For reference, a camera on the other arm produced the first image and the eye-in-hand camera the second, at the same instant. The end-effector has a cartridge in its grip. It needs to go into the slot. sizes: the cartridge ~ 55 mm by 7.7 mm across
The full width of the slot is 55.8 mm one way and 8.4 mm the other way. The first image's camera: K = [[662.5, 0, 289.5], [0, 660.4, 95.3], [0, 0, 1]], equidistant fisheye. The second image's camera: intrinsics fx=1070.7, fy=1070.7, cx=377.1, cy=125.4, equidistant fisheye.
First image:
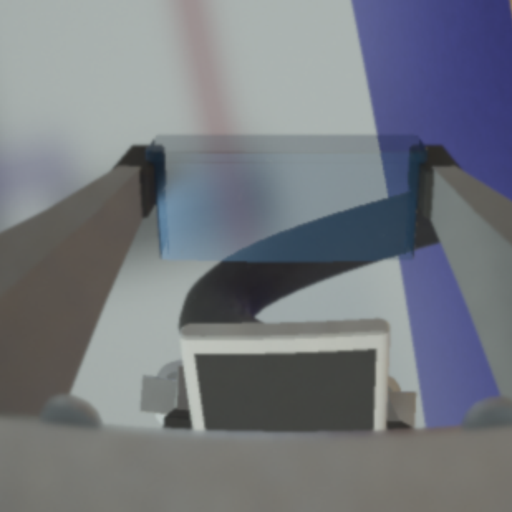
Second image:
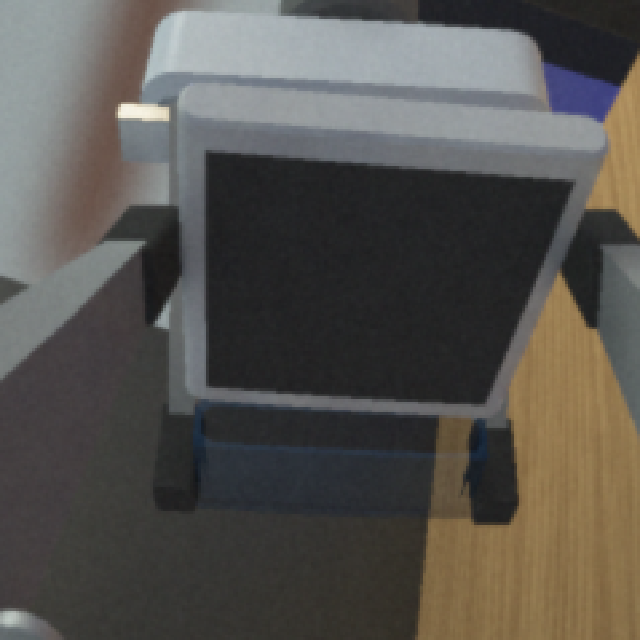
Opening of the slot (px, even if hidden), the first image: (286, 251)
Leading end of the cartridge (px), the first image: (284, 328)
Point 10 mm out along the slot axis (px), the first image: (287, 288)
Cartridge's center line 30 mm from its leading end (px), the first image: (288, 414)
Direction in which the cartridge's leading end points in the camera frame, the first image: [-0.04, -0.97, -0.24]
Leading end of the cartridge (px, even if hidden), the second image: (344, 392)
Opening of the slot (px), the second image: (341, 430)
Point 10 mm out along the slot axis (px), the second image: (344, 405)
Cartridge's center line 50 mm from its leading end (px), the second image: (380, 212)
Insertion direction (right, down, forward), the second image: [-0.08, 0.71, 0.70]
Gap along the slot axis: 26.1 mm
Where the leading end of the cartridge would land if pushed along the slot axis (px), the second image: (336, 461)
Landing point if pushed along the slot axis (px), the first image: (283, 238)
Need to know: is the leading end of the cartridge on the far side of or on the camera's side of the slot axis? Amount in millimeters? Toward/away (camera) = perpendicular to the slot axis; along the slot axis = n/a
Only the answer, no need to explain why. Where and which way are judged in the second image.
Camera's side, 7.0 mm
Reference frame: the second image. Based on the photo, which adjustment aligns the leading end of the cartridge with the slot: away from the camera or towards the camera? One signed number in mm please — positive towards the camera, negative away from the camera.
-7.0
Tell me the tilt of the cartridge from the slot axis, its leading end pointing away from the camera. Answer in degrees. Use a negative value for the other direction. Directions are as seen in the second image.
1
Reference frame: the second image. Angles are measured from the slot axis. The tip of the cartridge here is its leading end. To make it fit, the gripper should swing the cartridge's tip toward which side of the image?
Right
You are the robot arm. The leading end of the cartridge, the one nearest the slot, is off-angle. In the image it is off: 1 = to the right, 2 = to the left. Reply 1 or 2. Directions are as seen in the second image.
2
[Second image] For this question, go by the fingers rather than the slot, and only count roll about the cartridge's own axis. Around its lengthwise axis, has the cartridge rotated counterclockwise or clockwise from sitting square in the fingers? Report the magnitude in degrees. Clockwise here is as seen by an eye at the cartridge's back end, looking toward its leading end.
0°
